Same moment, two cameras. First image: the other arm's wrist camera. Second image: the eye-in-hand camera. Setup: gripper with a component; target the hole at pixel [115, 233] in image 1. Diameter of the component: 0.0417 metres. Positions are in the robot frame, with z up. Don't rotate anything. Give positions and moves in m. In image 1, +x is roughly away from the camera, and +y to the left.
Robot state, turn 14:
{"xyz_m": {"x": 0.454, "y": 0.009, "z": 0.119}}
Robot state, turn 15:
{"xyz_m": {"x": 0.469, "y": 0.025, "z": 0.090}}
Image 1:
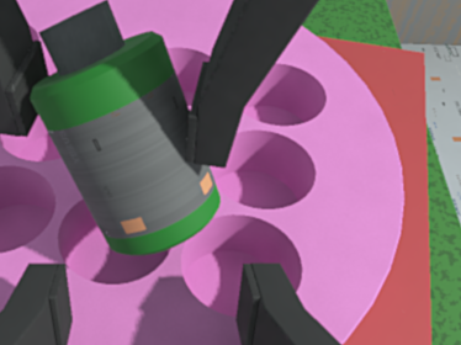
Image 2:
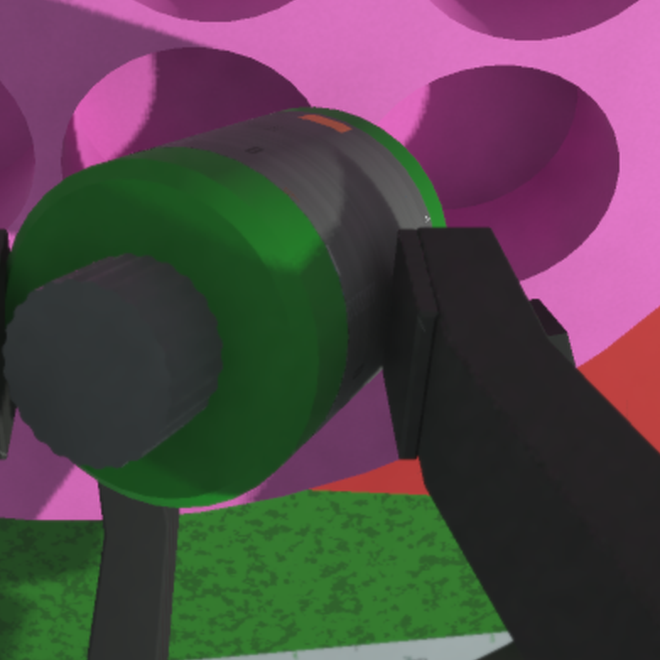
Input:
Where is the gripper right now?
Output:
{"x": 0.469, "y": 0.025, "z": 0.090}

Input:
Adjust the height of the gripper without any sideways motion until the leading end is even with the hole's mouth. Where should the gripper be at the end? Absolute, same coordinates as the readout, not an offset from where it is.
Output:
{"x": 0.469, "y": 0.025, "z": 0.074}

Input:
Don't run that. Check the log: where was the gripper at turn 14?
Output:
{"x": 0.454, "y": 0.009, "z": 0.119}

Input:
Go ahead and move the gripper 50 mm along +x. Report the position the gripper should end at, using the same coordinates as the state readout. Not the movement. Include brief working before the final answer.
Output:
Now at {"x": 0.469, "y": 0.025, "z": 0.090}
Move by {"x": 0.050, "y": 0.000, "z": 0.000}
x: 0.469 + 0.050 = 0.519
y: 0.025 + 0.000 = 0.025
z: 0.090 + 0.000 = 0.090
Final answer: {"x": 0.519, "y": 0.025, "z": 0.090}
